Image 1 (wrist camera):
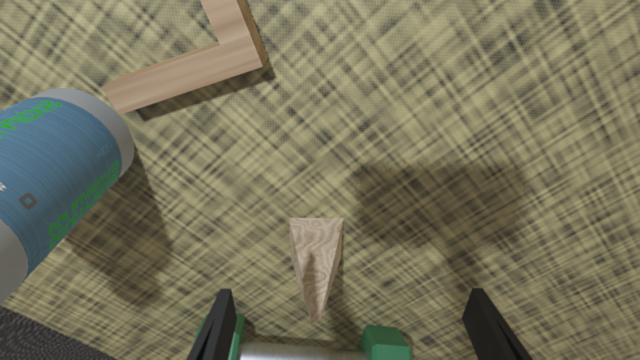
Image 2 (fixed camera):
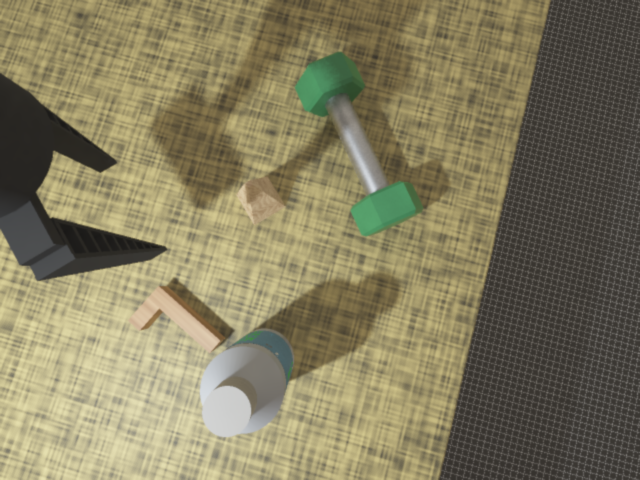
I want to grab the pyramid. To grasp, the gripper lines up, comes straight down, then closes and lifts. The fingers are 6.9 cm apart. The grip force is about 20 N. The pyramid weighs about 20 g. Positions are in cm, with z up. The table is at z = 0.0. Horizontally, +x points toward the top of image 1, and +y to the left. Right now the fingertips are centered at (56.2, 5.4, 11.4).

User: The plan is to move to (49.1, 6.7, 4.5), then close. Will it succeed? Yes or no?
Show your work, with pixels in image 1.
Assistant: Open fingertips: (252, 284) and (371, 283)
Their height above the table: 4.5 cm
Way in: clear.
The fingers overlap it by 2.0 cm from their tips.
Width at the pads: 1.4 cm
Once gripped, the pads press on it about 15° from head-on.
Weight: about 20 g
Center of mass: (315, 257), 0.3 cm horizontally from the middle of where it's gripped
The pads can hold that.
Answer: Yes

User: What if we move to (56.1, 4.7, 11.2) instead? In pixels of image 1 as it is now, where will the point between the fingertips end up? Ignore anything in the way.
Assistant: (371, 299)

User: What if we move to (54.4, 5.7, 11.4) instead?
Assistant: (338, 341)

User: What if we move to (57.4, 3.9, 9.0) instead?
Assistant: (391, 219)

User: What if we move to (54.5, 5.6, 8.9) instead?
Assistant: (338, 276)

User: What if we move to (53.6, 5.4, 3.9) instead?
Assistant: (336, 215)

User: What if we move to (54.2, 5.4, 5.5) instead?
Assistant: (338, 226)

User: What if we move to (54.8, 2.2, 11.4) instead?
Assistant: (449, 331)

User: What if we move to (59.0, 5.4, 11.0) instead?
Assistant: (354, 221)
